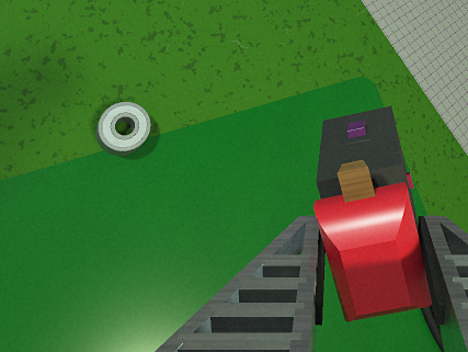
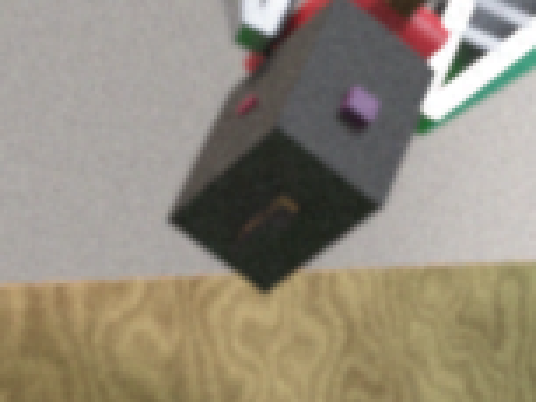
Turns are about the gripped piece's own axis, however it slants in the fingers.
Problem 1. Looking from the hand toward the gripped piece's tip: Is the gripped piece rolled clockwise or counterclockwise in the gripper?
Counterclockwise
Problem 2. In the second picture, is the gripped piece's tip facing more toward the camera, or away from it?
Toward
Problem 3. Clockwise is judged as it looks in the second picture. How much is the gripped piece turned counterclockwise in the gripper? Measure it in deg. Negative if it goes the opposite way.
-13
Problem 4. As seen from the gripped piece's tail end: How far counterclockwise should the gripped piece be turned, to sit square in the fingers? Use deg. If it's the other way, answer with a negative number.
-13
